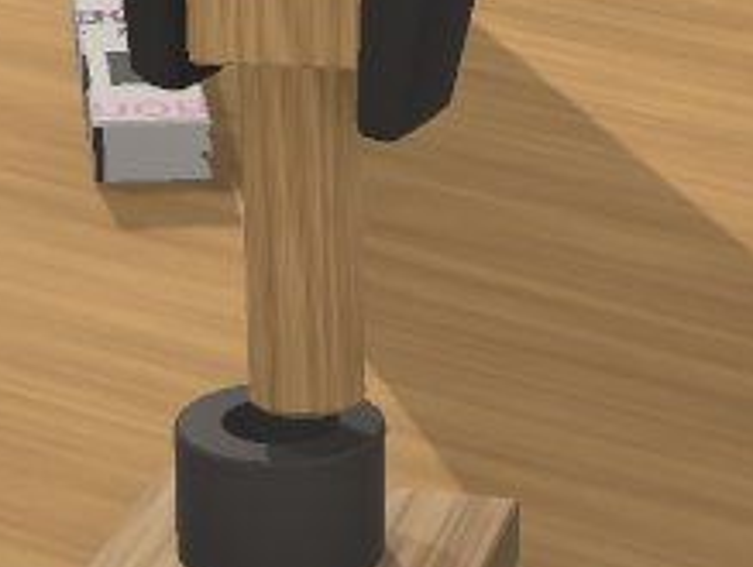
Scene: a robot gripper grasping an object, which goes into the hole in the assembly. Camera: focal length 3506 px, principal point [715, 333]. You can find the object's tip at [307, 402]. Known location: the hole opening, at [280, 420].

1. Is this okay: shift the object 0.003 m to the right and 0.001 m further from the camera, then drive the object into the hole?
Not yet. That move goes the wrong way. Swing the object's upper end 6° nearer to the camera, pivoting on its leading end. Shift the object 0.003 m to the left and 0.001 m further from the camera. Then slide it straight in.

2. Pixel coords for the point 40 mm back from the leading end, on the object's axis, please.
[297, 17]

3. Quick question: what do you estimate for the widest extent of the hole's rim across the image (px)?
118 px

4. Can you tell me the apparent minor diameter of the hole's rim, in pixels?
47 px

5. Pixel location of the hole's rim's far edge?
[280, 397]

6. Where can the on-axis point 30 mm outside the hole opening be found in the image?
[278, 144]

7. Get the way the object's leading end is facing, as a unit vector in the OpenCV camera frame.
[-0.01, 0.96, 0.28]

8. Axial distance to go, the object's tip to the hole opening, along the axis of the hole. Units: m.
0.002 m

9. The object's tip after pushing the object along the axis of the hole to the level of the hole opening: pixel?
[307, 424]

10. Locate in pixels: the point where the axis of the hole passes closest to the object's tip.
[280, 398]

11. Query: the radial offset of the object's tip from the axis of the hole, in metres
0.003 m
